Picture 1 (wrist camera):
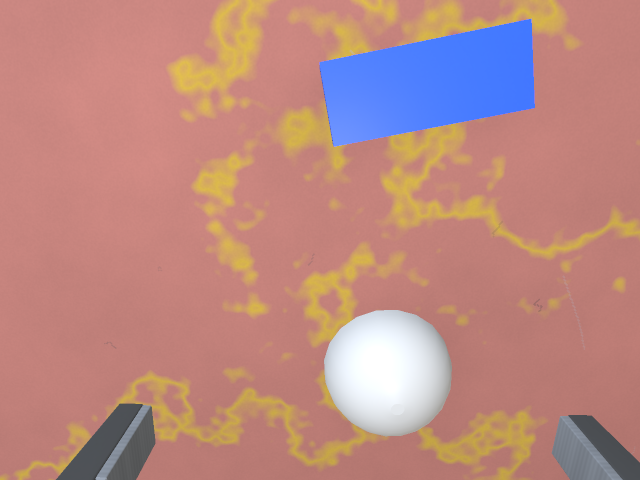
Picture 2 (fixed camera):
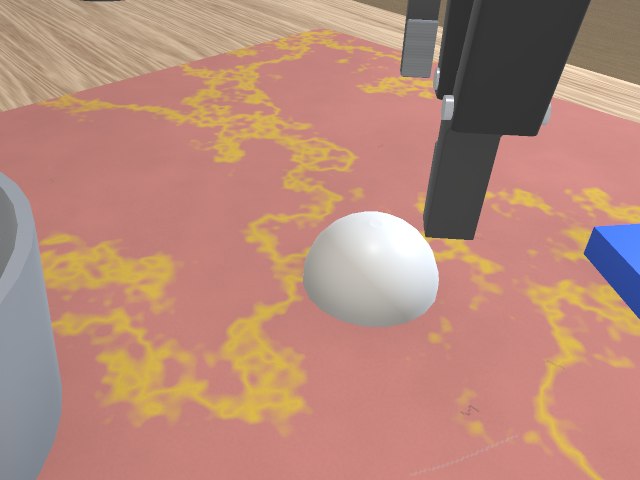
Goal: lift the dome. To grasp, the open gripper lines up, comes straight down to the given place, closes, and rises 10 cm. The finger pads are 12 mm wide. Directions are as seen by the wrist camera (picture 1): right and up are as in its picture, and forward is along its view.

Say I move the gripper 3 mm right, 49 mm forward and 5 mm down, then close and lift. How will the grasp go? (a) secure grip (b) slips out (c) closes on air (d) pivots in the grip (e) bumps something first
a

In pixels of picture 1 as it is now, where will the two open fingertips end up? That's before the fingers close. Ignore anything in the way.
(216, 377) and (486, 384)

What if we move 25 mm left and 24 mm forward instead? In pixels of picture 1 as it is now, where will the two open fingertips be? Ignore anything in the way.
(106, 389) and (431, 397)
